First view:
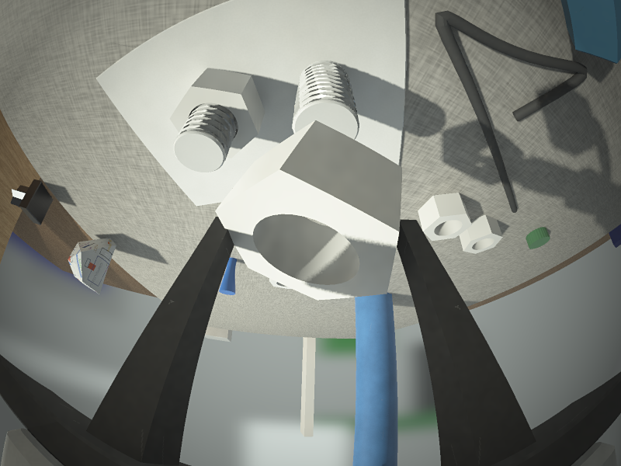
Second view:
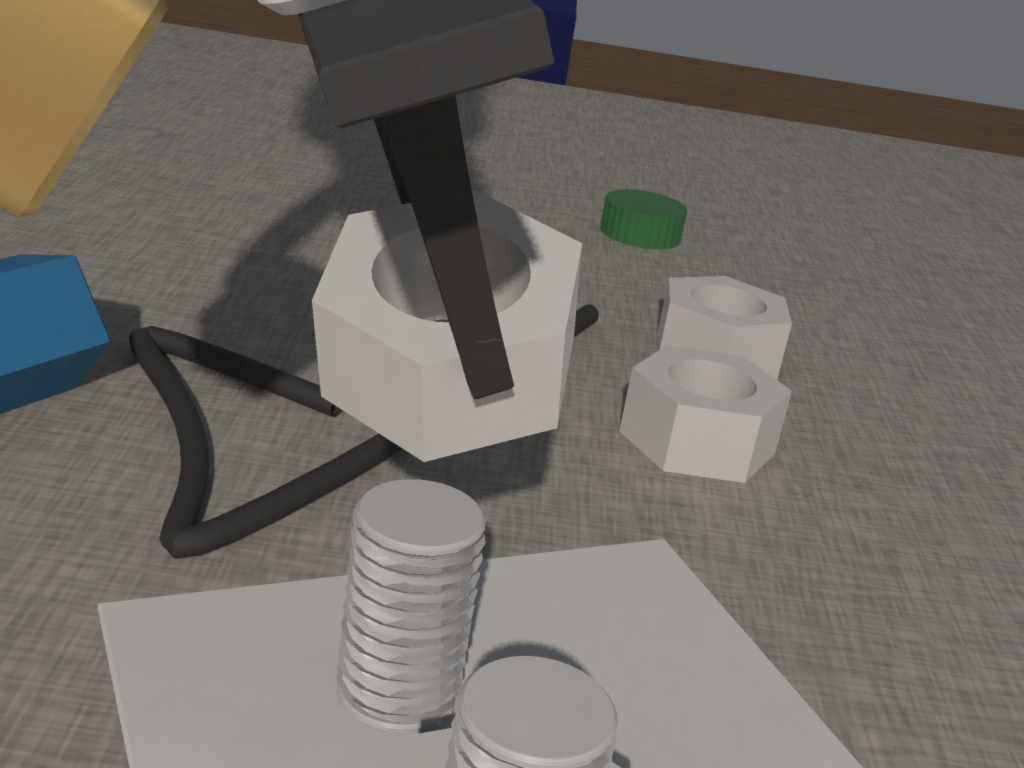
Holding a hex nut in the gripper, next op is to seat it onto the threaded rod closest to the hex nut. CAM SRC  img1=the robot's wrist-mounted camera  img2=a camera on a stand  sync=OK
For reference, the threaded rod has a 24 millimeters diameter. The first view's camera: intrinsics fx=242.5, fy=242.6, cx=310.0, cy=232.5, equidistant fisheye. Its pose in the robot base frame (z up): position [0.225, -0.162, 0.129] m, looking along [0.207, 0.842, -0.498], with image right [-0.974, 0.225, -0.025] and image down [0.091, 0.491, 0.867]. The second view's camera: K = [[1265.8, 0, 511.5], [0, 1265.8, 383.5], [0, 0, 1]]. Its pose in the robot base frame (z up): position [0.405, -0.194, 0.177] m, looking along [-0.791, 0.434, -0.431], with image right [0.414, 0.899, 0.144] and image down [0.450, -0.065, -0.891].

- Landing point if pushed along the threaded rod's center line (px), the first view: (325, 133)

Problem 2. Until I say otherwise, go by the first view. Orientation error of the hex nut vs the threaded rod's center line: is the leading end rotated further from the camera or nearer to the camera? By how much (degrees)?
Further, 11°

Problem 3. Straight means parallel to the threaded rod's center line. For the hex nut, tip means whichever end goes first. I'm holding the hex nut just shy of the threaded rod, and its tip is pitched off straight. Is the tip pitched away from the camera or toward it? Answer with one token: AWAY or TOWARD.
AWAY
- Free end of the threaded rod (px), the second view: (421, 511)
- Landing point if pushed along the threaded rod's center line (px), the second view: (431, 511)
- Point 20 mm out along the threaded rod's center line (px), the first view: (327, 169)
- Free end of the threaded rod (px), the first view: (326, 129)
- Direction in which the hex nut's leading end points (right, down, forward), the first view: [0.30, -0.73, 0.61]
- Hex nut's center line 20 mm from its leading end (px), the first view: (304, 253)

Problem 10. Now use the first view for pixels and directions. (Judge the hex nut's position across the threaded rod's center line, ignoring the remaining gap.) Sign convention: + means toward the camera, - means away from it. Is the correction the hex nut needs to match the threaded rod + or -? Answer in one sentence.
The correction is +.
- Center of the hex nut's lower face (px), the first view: (327, 195)
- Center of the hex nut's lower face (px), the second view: (451, 367)

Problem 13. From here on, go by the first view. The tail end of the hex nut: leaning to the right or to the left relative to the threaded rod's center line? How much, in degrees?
Left, 15°

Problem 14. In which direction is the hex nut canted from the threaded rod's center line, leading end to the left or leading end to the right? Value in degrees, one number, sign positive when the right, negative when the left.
+15
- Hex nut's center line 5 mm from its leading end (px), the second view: (451, 344)
